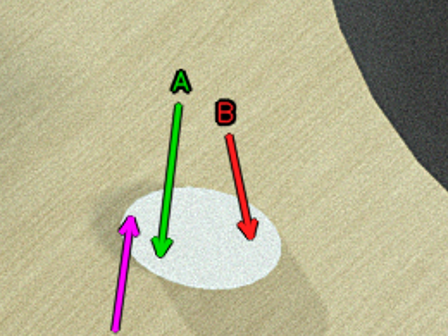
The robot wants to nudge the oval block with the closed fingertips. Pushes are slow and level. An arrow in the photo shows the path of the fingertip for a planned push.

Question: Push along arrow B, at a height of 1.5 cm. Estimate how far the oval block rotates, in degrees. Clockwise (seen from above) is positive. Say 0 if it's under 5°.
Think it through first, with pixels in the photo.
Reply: The push goes from [229, 136] to [250, 236].
In the photo, it goes mostly down.
The center of mass is at [204, 237].
The push's line passes right of the center of mass.
Pushing down, right of the center of mass, turns it clockwise.
Answer: 34
